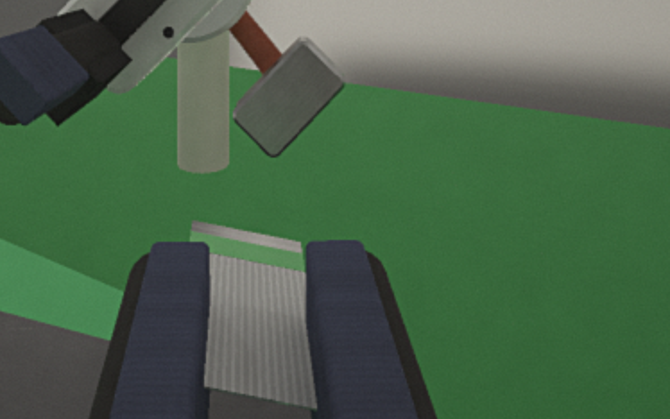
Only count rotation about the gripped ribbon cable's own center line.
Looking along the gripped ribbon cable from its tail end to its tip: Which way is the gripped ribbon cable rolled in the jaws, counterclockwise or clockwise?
clockwise
